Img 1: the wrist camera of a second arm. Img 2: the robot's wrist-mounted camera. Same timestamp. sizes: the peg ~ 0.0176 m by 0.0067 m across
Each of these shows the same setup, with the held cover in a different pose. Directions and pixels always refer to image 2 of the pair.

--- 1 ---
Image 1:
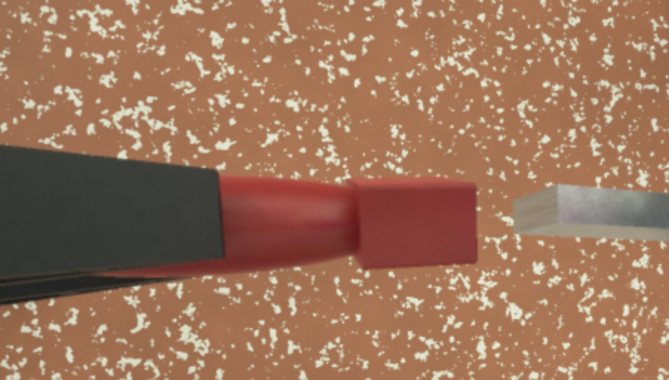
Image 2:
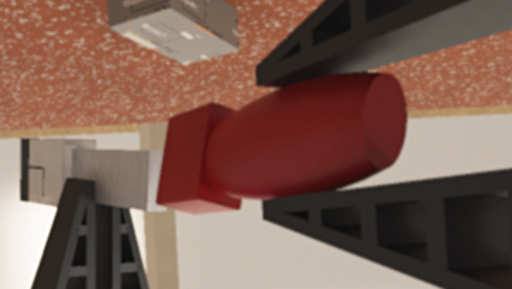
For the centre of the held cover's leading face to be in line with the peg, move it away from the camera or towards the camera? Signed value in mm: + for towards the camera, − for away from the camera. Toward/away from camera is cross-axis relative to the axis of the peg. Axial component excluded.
-1
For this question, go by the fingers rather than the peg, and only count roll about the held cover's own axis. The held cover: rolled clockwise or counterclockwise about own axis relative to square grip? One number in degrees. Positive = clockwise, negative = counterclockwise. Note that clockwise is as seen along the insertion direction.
14
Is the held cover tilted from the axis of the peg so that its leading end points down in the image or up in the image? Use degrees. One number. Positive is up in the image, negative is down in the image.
-9
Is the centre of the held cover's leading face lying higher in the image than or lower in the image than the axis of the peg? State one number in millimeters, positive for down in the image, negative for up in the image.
-5
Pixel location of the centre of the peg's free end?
(158, 181)
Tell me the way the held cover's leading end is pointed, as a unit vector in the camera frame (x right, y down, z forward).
[-0.46, 0.03, 0.89]

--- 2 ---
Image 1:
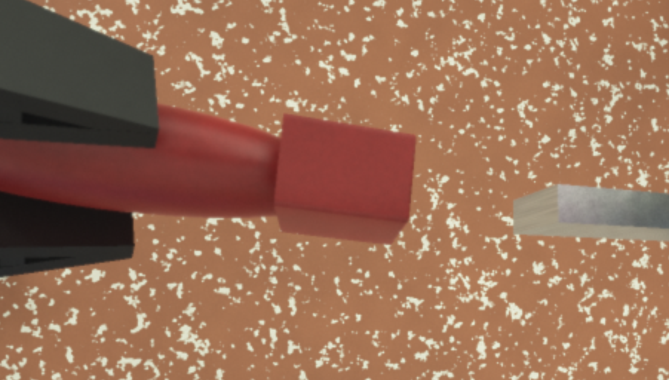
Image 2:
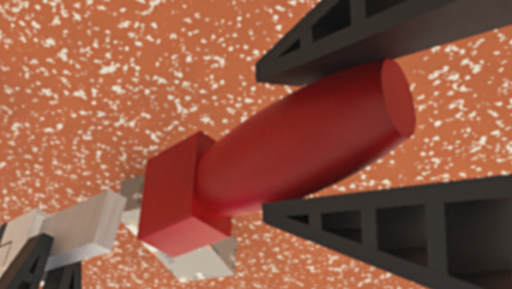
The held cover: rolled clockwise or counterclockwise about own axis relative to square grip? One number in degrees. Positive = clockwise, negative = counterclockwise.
26
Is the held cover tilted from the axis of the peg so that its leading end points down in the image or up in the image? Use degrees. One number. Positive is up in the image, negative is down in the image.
-4
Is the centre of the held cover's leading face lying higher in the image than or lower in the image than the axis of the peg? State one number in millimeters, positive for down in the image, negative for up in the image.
2
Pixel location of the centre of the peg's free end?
(110, 220)
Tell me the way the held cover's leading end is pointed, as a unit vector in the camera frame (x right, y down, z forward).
[-0.62, 0.29, 0.73]

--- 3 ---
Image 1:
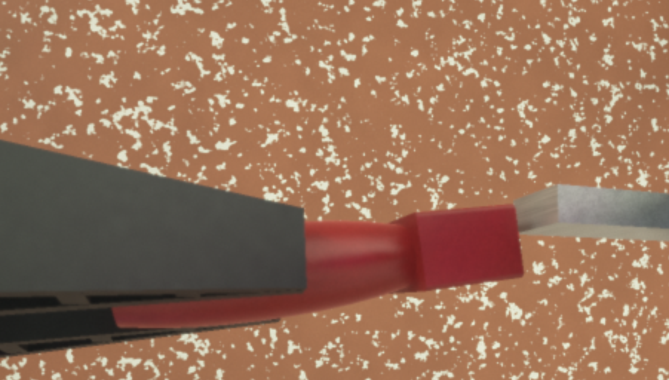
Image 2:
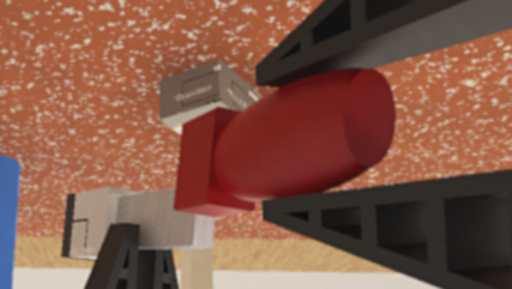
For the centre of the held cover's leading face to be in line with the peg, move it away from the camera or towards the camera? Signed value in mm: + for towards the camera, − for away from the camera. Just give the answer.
-2
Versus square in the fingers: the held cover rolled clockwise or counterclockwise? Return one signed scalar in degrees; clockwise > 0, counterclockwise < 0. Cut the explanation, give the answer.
10
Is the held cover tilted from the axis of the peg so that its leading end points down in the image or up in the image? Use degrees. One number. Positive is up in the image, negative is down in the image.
-2
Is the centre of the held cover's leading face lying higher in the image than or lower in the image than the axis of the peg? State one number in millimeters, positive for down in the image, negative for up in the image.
-13
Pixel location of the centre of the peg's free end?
(205, 215)
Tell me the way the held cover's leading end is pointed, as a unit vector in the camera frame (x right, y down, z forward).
[-0.33, 0.05, 0.94]

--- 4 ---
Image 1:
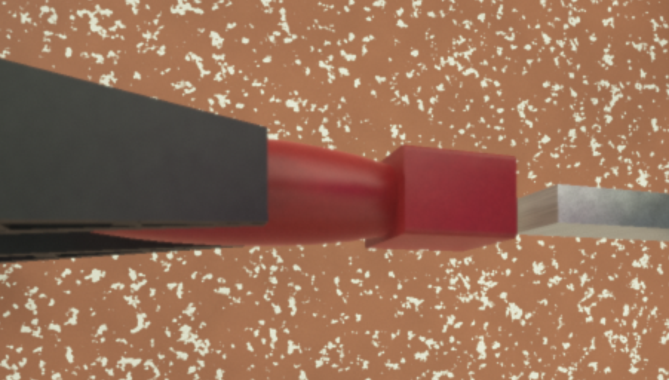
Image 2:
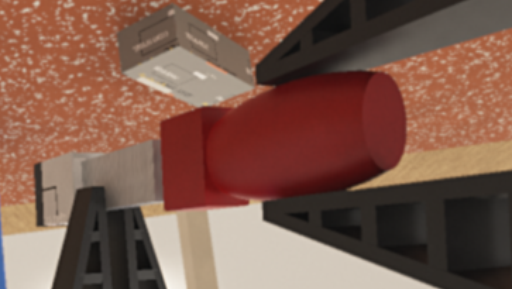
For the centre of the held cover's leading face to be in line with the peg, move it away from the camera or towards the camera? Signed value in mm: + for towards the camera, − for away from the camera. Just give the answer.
0
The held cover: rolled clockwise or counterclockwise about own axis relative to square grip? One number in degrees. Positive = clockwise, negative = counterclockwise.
0
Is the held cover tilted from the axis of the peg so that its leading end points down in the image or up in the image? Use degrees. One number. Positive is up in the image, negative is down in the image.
0
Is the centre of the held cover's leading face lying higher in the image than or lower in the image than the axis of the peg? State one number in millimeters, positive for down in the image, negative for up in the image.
0
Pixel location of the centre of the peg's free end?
(163, 170)
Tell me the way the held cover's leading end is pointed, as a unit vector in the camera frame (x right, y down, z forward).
[-0.46, 0.03, 0.89]

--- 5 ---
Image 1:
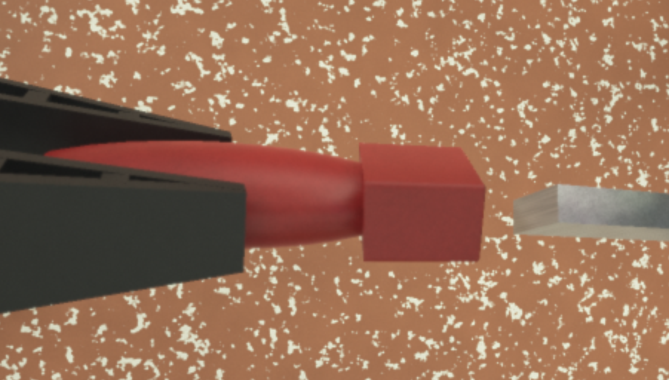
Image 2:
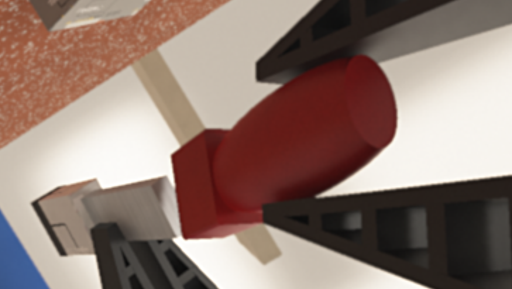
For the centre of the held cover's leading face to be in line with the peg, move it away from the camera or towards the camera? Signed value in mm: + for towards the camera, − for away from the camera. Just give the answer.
0
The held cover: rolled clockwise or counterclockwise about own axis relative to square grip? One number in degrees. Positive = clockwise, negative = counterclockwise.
-1
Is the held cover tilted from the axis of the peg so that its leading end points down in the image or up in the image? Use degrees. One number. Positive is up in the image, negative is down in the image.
-11
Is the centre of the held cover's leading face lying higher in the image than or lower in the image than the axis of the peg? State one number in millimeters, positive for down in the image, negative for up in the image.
-2
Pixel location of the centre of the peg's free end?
(172, 206)
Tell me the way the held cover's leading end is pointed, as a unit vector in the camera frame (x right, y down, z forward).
[-0.35, 0.21, 0.91]
